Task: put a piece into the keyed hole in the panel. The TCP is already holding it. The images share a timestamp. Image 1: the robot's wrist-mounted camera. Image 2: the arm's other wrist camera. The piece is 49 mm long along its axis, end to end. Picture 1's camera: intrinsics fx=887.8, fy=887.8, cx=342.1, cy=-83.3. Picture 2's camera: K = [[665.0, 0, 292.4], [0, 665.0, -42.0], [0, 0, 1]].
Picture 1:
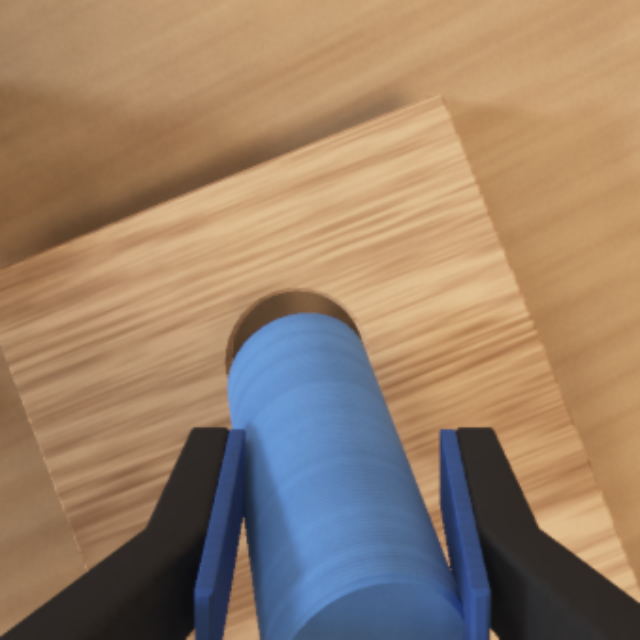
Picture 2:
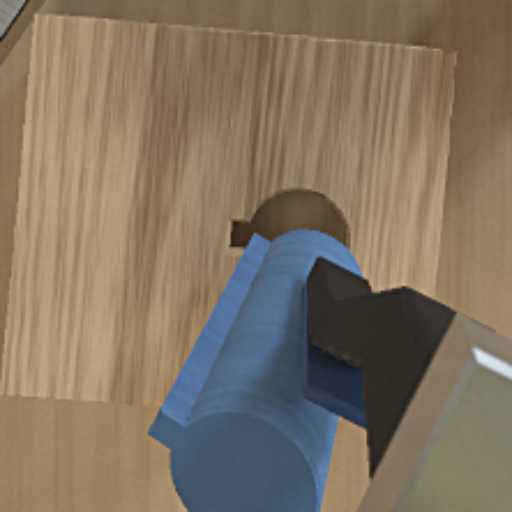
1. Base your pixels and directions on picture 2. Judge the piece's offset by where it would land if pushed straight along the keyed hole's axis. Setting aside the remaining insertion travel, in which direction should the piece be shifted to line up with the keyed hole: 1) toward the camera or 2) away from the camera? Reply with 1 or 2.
1

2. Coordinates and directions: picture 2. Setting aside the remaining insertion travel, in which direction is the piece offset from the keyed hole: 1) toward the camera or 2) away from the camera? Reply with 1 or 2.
2

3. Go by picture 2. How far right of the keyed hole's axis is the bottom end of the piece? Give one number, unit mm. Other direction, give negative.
2.5
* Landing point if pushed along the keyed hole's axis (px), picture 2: [307, 252]

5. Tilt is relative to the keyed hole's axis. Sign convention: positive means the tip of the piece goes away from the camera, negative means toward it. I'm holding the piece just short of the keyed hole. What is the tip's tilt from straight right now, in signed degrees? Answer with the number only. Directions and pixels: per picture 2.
-6

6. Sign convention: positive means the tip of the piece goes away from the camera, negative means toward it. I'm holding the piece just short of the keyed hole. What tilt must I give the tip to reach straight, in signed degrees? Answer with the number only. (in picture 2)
6
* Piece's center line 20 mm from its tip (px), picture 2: [289, 342]
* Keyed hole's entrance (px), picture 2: [296, 242]

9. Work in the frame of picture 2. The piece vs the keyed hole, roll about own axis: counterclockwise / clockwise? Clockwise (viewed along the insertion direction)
Clockwise

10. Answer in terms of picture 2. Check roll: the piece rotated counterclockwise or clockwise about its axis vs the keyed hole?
Clockwise
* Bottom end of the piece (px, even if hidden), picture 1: [298, 377]

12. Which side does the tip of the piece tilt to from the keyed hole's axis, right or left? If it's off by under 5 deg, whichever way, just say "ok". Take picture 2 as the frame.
Right

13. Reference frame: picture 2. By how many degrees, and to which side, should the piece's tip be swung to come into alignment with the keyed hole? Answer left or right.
15 degrees, left
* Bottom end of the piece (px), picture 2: [310, 278]
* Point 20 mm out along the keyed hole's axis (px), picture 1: [289, 423]
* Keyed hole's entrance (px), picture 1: [297, 361]
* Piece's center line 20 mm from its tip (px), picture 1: [322, 470]
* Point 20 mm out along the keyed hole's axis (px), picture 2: [299, 284]
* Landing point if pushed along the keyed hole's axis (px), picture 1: [303, 341]

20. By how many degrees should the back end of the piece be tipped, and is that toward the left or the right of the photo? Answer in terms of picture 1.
14°, toward the left.

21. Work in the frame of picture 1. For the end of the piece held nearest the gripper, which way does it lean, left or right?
right
